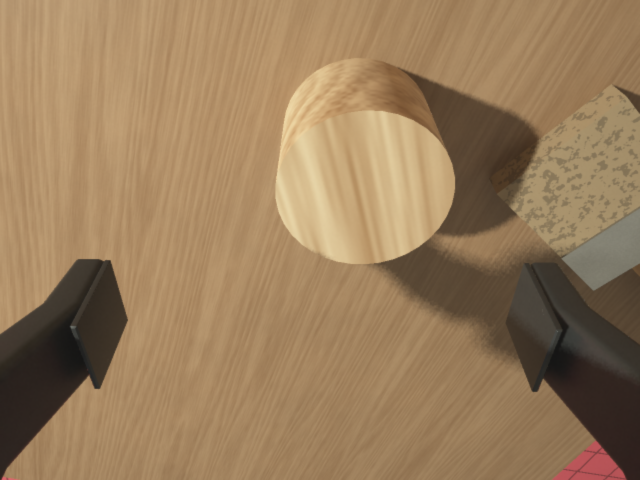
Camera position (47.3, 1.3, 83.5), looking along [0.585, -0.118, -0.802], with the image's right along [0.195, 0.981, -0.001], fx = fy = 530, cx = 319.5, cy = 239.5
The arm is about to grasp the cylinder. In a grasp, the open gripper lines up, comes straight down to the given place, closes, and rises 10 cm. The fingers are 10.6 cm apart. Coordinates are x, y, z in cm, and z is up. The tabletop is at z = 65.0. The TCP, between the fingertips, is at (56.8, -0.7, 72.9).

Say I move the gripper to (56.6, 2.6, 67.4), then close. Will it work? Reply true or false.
true

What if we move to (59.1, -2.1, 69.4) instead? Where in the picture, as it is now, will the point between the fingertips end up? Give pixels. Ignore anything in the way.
(291, 279)

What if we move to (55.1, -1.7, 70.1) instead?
(270, 190)

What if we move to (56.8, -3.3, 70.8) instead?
(231, 258)

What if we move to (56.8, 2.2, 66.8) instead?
(396, 164)
